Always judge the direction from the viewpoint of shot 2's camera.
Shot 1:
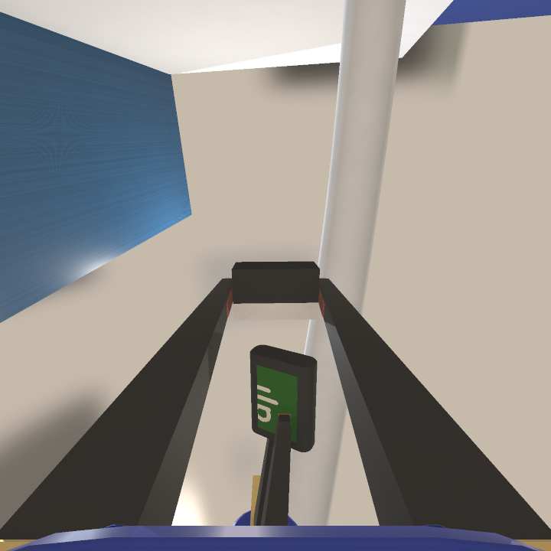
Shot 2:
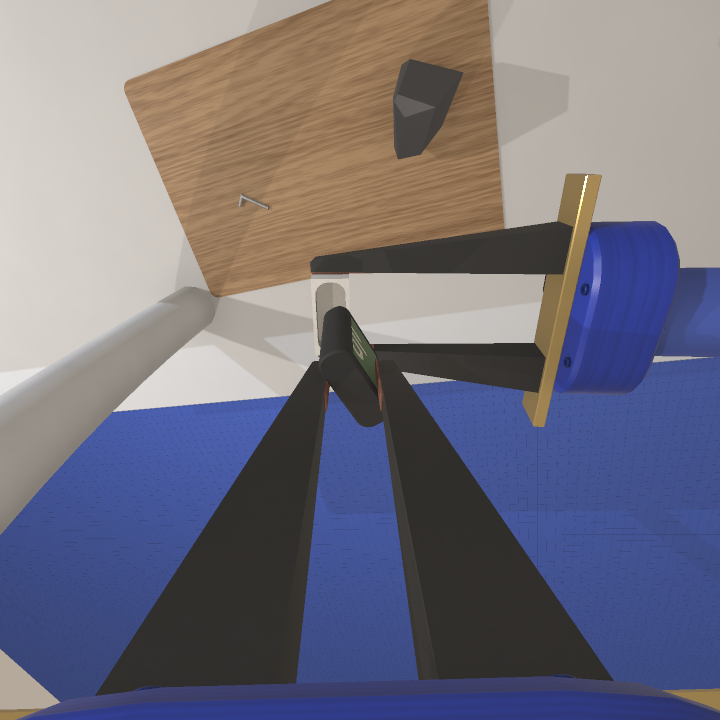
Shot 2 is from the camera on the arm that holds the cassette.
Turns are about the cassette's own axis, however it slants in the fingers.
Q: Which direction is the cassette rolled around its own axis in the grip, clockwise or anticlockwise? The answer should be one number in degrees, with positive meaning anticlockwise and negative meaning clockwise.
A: 30

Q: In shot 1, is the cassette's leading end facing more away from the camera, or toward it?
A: toward
